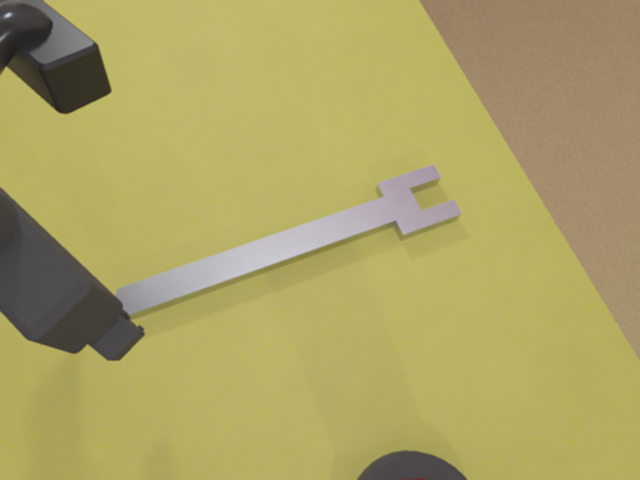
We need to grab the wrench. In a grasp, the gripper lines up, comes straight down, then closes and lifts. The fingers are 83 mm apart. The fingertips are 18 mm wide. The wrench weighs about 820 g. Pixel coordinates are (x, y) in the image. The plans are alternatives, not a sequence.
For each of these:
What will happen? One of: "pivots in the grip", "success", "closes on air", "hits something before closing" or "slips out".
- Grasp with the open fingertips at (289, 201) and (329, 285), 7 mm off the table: success
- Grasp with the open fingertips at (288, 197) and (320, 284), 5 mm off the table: success
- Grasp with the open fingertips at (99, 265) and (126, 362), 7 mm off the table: slips out
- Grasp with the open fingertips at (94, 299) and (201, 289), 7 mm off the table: hits something before closing
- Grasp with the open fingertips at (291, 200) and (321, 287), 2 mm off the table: success
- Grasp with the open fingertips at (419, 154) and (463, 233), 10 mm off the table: pivots in the grip
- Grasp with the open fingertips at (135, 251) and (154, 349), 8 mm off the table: pivots in the grip
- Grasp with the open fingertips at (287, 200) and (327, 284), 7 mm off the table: success
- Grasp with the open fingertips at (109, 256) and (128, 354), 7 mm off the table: pivots in the grip
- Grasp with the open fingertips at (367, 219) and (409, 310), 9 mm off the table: hits something before closing
